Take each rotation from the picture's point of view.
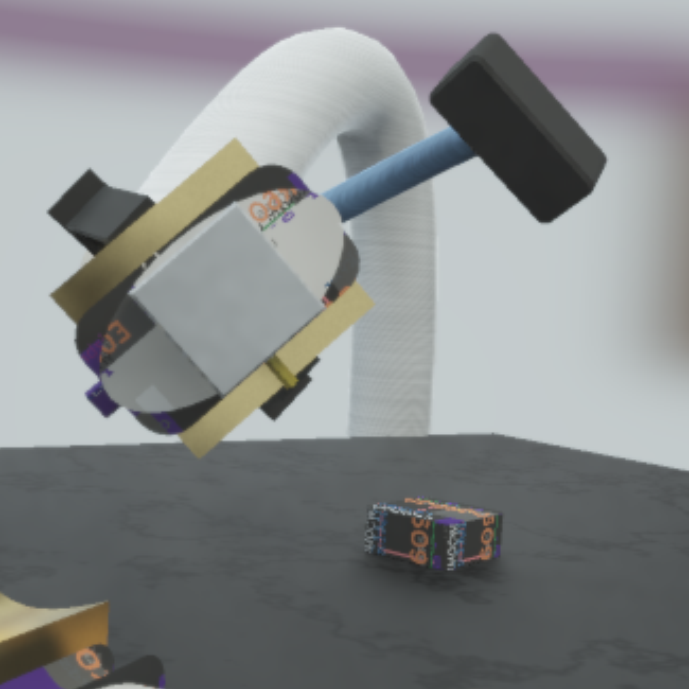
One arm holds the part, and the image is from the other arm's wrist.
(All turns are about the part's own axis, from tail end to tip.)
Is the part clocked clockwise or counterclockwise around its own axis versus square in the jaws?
Clockwise
